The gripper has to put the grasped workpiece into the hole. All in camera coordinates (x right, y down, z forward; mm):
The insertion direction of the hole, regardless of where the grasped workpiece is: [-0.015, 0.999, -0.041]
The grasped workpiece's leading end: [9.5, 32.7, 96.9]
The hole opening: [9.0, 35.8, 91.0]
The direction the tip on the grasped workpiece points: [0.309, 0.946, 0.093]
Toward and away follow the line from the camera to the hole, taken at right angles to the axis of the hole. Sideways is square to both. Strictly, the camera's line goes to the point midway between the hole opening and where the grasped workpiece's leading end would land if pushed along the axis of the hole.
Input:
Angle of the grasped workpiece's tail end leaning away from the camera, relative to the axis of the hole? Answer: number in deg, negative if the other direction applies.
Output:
-10
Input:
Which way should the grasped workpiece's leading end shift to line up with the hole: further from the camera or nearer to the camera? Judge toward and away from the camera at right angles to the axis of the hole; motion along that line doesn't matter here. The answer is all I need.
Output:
nearer
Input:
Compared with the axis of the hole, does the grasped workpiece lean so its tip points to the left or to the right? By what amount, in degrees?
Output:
right, 18°
